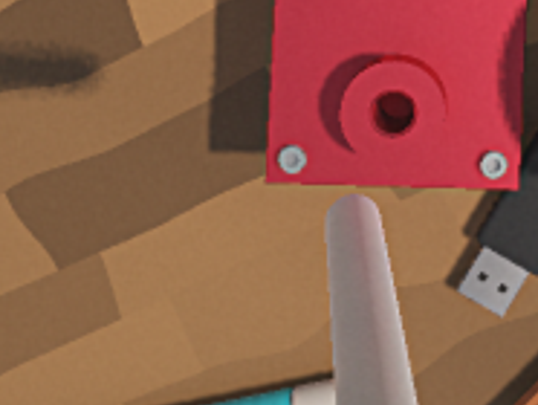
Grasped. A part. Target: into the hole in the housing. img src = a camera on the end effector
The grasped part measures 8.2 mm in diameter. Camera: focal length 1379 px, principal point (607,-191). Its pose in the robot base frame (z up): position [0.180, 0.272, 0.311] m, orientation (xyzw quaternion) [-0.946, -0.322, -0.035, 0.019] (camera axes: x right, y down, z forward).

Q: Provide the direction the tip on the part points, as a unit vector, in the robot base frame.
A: [-0.12, -0.08, -0.99]
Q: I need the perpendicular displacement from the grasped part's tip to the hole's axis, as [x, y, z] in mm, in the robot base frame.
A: [-0.3, 1.0, 0.0]
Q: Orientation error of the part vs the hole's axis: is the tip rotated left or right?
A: left
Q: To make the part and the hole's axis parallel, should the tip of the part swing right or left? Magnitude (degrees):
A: right, 8°
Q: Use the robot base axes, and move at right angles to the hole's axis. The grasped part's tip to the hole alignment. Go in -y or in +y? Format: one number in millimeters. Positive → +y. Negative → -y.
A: 1.0
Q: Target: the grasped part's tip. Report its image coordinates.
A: (352,221)
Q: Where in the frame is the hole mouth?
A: (392,113)
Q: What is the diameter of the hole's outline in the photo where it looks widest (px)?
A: 42 px
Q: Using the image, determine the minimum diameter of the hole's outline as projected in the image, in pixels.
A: 41 px
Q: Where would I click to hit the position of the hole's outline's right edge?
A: (413,113)
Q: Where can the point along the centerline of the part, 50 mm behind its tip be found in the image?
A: (368,346)
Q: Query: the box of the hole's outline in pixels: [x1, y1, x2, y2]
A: [372, 93, 413, 134]
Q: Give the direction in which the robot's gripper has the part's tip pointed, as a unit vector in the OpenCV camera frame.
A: [-0.22, 0.01, 0.98]
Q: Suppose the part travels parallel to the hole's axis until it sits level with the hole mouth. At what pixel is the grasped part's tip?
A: (391,118)
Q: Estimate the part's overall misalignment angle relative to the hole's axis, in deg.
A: 8°
